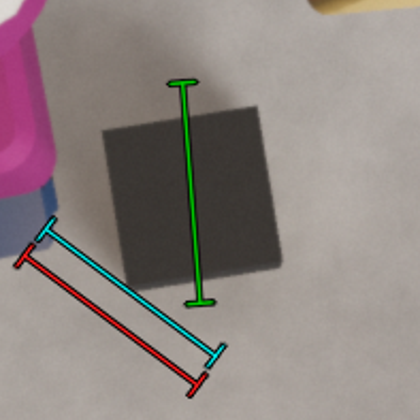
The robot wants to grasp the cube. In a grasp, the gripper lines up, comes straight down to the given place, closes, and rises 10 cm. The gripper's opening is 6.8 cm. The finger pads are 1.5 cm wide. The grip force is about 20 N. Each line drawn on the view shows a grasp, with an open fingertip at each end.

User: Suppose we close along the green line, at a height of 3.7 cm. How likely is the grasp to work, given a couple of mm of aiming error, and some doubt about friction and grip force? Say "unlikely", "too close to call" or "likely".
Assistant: likely
